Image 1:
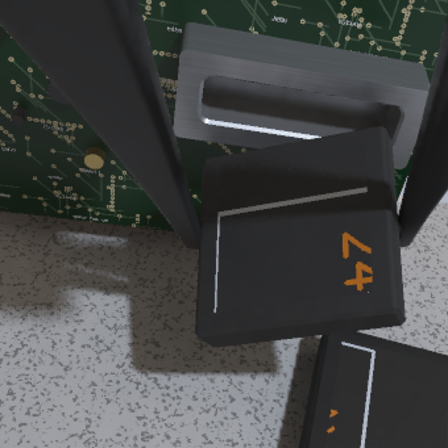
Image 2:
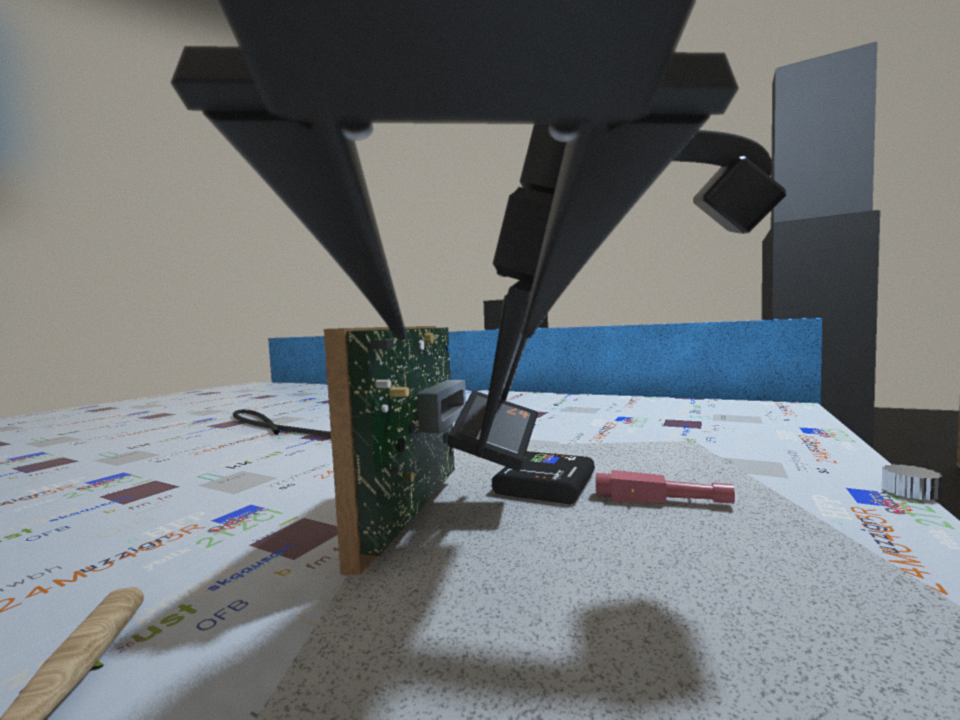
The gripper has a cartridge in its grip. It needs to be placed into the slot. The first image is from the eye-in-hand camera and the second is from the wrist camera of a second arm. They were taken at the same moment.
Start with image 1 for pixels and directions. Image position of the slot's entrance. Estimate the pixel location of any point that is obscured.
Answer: (302, 114)

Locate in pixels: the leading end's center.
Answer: (296, 151)

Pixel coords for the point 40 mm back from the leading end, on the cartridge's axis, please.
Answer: (298, 300)

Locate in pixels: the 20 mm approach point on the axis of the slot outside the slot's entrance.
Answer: (306, 165)

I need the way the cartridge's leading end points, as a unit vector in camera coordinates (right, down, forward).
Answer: [-0.03, -0.92, 0.39]

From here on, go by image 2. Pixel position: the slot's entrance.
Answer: (453, 403)

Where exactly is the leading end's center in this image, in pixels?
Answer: (460, 416)

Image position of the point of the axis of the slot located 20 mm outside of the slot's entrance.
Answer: (483, 403)

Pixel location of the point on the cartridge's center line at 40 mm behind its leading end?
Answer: (518, 436)

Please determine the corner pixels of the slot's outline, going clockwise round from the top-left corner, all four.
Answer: (441, 401), (463, 389), (463, 406), (442, 421)

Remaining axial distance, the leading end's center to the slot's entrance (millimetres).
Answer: 4.2 mm

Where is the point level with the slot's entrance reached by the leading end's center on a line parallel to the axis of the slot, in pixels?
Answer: (454, 416)

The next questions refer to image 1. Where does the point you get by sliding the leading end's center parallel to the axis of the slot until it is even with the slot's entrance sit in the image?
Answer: (296, 141)

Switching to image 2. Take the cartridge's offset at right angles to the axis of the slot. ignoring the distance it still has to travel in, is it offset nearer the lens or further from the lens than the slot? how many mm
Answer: further from the lens, 1.7 mm

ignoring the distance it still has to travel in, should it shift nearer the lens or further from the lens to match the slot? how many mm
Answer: nearer the lens, 1.7 mm

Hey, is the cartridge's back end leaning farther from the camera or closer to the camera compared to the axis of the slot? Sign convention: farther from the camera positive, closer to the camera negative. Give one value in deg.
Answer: 6

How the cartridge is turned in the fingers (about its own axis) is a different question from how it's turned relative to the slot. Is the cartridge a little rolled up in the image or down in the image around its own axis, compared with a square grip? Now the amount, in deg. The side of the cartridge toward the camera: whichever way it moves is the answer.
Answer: down, 18°

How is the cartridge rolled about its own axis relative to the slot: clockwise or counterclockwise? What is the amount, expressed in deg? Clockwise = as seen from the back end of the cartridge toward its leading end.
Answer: counterclockwise, 30°

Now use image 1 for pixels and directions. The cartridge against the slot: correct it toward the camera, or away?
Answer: toward the camera

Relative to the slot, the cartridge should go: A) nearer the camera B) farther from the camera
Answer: A

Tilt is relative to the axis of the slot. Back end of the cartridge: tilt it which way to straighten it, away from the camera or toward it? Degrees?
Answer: Toward the camera, 19°

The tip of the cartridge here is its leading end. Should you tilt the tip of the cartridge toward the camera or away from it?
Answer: away
